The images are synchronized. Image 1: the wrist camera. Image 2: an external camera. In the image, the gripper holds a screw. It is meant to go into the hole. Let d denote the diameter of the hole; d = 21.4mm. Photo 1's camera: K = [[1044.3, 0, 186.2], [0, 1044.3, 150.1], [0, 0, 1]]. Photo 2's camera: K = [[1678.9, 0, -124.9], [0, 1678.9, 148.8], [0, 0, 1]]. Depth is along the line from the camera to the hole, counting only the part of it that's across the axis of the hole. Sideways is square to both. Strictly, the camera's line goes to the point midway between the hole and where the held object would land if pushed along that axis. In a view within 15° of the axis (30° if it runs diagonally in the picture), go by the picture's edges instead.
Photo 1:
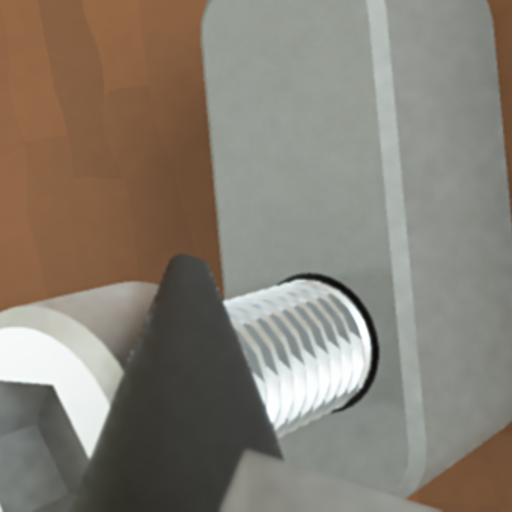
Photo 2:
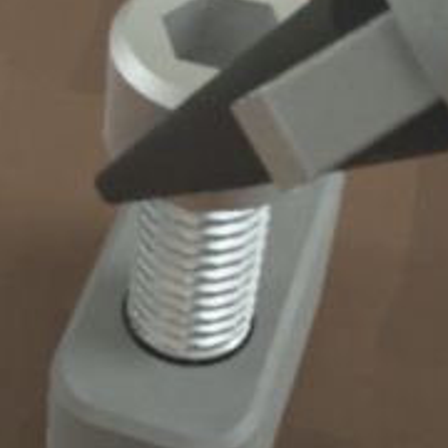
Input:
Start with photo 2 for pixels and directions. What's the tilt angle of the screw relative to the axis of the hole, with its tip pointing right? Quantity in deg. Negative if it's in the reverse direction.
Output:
0
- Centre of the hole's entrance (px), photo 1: [315, 343]
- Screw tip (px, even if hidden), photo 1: [315, 343]
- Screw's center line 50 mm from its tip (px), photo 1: [93, 429]
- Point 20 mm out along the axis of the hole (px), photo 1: [241, 372]
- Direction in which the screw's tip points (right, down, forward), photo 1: [0.60, -0.05, 0.80]
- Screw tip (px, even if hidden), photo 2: [189, 314]
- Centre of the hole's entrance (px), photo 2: [187, 314]
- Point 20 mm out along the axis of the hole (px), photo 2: [198, 231]
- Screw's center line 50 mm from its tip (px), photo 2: [217, 86]
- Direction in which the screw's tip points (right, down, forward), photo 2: [0.05, 0.71, 0.70]
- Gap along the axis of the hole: 0.2 mm
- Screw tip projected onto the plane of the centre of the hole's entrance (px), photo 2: [188, 314]
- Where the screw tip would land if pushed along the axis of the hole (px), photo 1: [316, 343]
